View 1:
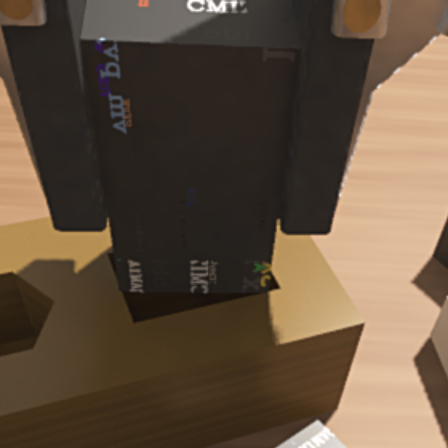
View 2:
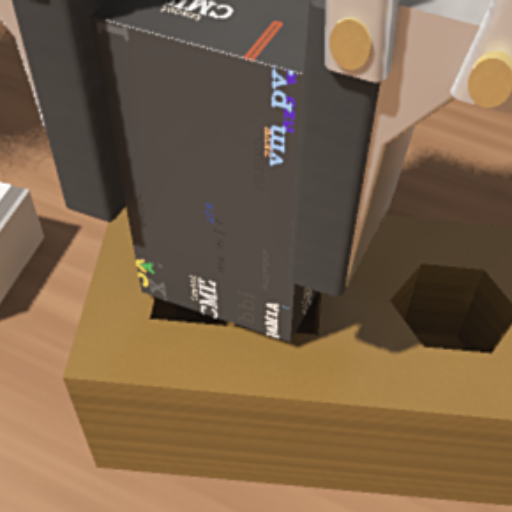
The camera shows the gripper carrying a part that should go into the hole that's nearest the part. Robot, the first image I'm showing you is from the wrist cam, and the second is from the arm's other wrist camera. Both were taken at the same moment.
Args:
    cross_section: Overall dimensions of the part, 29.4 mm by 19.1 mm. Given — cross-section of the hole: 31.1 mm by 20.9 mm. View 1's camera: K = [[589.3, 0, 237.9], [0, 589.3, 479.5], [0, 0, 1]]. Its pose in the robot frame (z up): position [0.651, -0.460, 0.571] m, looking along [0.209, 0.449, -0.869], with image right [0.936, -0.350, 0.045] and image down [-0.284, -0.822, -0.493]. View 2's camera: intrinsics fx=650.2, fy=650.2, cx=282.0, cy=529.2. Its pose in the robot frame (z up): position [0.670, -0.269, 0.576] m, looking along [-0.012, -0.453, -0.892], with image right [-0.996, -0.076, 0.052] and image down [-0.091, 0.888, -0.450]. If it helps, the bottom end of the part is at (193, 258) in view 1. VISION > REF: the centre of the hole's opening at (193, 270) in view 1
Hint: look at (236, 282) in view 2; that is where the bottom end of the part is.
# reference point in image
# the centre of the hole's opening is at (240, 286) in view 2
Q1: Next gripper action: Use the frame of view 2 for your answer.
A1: Roll the part 18° counterclockwise, as seen from its top. Move the part 0.7 mm right and 1.2 mm away from the camera. Then slide it straight in.
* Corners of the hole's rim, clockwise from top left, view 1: (106, 253), (245, 224), (281, 288), (133, 323)
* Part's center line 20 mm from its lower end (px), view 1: (193, 166)
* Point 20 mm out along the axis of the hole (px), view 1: (190, 180)
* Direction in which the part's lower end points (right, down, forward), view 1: [-0.06, 0.48, 0.87]
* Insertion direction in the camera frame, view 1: [-0.04, 0.49, 0.87]
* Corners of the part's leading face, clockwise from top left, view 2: (187, 229), (327, 273), (290, 342), (141, 292)
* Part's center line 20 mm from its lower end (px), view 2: (233, 182)
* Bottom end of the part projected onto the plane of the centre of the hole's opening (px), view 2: (236, 290)
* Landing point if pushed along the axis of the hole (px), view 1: (193, 266)
